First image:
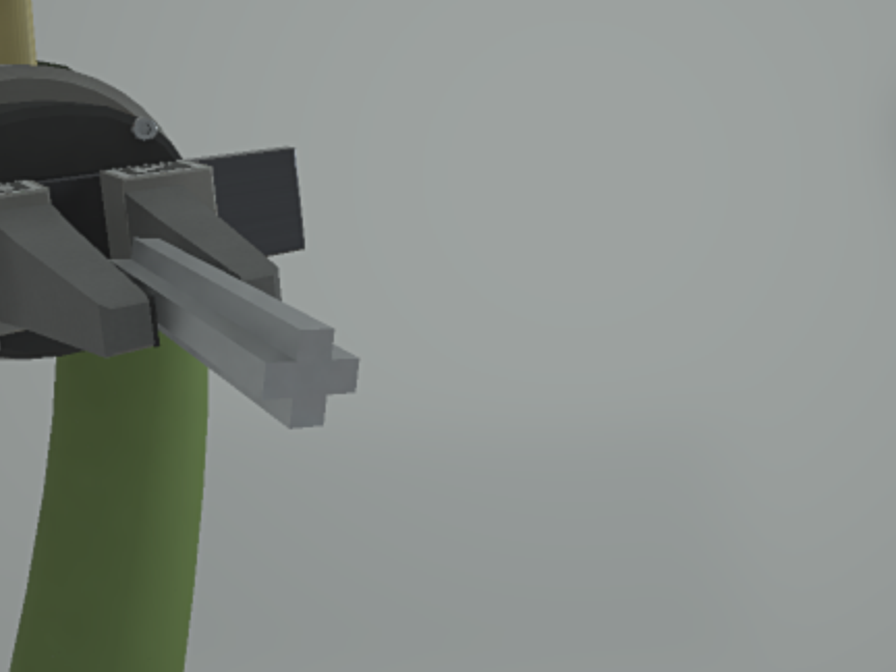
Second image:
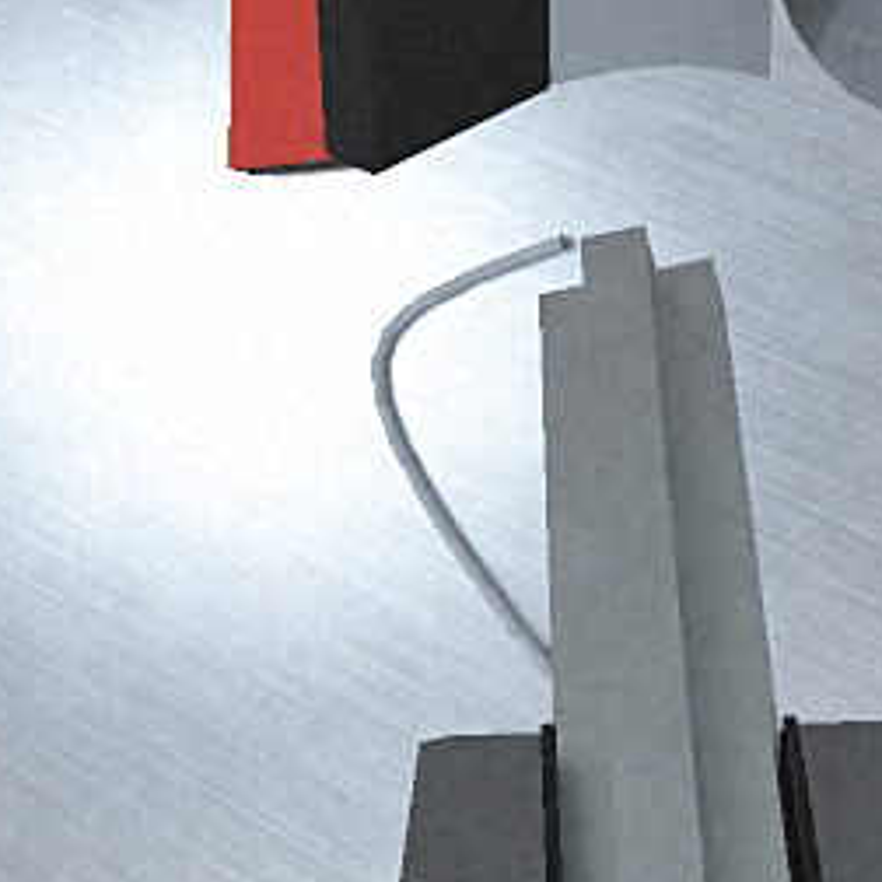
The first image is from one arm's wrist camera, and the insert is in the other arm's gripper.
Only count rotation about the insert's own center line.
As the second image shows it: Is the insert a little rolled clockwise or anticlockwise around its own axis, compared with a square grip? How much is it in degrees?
Anticlockwise, 12.5°
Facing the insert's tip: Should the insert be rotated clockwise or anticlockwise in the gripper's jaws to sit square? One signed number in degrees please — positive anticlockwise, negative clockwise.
+12.5
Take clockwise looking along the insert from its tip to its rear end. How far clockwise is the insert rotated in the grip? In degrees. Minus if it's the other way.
+12.5
